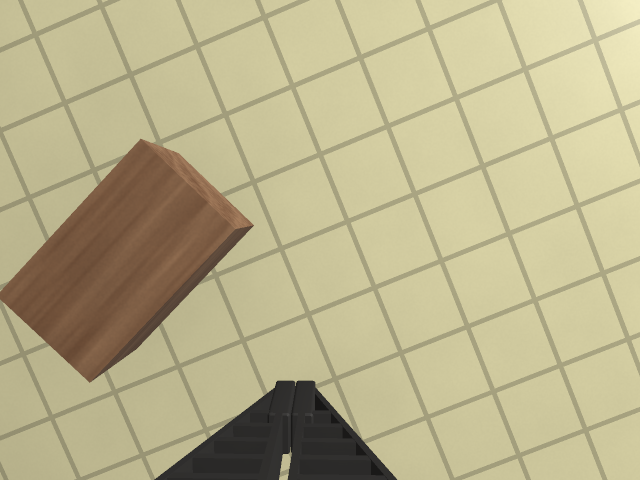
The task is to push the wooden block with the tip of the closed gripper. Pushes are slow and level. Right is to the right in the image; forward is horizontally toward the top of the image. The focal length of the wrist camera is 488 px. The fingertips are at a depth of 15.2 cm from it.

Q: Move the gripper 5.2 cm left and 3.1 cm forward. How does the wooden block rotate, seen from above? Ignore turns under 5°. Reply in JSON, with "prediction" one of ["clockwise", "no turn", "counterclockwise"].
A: {"prediction": "clockwise"}

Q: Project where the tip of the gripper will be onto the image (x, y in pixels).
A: [128, 297]

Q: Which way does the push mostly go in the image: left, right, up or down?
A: left

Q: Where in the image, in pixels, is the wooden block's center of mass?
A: [138, 256]

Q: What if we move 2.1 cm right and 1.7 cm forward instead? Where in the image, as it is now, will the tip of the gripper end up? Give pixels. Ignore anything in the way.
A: [362, 343]
